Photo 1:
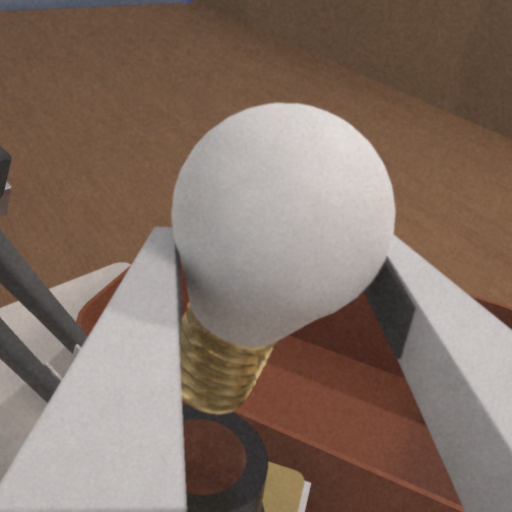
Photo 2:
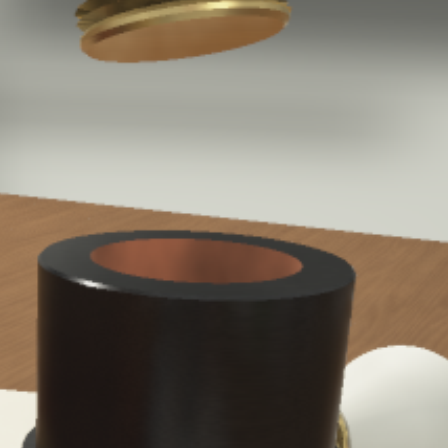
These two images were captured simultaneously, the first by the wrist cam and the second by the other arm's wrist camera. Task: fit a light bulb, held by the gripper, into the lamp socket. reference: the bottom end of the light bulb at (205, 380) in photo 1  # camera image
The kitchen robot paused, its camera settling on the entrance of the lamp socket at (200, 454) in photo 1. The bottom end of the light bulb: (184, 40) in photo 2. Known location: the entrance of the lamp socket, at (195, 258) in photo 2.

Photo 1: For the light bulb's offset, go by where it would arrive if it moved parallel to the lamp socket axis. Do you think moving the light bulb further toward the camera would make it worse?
No

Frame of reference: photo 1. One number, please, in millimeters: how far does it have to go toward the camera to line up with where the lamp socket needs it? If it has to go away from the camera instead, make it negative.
+4.0 mm
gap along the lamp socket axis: 26.5 mm
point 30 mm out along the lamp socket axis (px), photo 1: (206, 381)
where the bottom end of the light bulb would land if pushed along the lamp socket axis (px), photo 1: (200, 443)
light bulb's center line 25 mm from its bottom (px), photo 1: (235, 315)

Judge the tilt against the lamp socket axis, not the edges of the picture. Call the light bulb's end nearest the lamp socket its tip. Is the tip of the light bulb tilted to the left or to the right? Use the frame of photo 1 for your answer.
The tip is tilted to the left.

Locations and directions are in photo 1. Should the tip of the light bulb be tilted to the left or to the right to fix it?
The tip should be tilted to the right.
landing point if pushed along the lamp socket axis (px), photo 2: (172, 261)
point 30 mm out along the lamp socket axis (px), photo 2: (211, 10)

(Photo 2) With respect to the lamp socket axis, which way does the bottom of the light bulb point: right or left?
right

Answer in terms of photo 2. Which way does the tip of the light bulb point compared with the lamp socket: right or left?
Right
